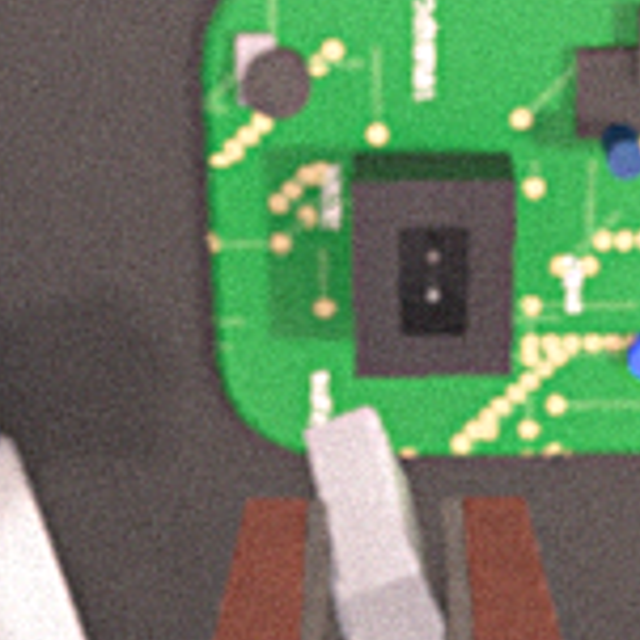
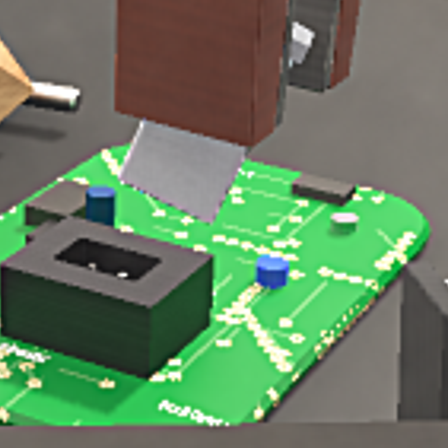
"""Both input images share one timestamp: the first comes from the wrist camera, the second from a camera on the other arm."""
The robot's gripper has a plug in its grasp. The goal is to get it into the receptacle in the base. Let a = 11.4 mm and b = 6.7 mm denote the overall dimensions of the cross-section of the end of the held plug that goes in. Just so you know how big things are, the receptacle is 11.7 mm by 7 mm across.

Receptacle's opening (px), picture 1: (433, 282)
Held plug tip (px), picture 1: (354, 454)
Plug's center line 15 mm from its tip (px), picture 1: (385, 570)
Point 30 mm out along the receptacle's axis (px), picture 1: (443, 408)
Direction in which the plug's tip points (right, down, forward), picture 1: [-0.19, -0.69, 0.69]
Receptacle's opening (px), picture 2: (107, 259)
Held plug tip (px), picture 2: (168, 193)
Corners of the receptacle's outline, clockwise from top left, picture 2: (50, 258), (81, 237), (164, 259), (135, 282)
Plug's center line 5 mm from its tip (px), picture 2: (187, 153)
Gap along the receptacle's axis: 14.3 mm
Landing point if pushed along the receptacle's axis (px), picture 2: (164, 310)
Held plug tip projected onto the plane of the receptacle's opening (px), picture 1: (356, 393)
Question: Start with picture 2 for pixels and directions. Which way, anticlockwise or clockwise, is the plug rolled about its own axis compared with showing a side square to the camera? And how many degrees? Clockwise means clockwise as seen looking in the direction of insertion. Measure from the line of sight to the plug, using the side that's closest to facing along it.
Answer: 0 deg
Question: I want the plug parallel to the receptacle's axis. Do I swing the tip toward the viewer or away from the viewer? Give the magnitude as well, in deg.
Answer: 0 deg
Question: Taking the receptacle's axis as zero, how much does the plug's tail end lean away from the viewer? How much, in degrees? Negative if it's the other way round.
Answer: 0
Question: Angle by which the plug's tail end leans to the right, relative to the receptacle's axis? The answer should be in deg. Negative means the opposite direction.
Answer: 22
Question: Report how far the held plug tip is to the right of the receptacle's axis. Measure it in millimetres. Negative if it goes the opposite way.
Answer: 6.7
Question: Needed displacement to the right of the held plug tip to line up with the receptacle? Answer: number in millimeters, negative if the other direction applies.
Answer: -6.7
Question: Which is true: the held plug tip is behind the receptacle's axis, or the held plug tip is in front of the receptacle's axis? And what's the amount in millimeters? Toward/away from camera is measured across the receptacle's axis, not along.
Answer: In front, 12.6 mm
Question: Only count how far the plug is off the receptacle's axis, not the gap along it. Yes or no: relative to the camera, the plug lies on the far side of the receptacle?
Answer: No
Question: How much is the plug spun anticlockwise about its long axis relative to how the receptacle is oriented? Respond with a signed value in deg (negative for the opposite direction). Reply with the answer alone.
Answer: 18
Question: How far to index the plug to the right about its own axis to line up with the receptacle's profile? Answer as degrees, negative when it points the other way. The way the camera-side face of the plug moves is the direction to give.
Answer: -18
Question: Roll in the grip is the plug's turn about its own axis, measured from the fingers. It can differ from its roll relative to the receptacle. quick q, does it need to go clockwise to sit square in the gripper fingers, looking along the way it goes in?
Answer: yes
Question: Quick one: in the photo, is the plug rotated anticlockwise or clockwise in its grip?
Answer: It's rotated anticlockwise in its grip.
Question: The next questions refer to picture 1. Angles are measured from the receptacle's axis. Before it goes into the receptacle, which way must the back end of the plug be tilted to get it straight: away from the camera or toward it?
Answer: The back end must be tilted 19° toward the camera.
